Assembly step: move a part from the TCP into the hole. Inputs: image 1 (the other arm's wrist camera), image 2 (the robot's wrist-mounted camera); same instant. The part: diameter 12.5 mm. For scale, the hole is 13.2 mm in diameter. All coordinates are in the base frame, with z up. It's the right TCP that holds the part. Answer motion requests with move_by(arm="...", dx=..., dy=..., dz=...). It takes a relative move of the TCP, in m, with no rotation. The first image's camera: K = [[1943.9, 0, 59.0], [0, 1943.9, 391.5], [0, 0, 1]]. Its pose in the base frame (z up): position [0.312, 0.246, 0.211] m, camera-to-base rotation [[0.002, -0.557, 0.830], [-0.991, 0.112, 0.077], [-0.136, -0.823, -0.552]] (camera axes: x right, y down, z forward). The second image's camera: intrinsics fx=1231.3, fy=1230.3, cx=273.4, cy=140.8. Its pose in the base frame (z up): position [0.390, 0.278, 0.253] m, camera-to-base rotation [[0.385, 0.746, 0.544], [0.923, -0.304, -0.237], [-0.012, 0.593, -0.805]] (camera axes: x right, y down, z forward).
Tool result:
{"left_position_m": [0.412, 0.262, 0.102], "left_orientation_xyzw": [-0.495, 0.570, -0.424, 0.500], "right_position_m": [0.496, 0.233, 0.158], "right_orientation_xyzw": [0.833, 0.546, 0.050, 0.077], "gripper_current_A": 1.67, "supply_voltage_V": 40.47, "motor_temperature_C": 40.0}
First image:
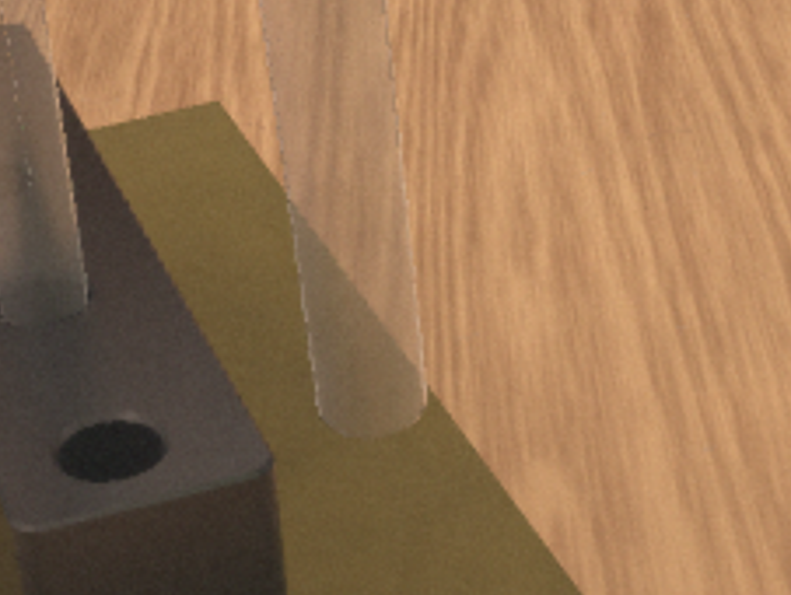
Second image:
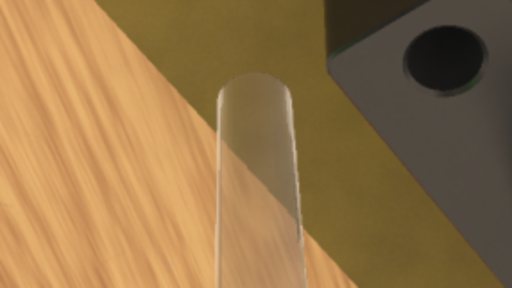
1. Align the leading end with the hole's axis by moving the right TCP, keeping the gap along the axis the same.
move_by(arm="right", dx=0.010, dy=0.031, dz=0.000)
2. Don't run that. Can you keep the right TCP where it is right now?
move_by(arm="right", dx=0.000, dy=0.000, dz=0.000)
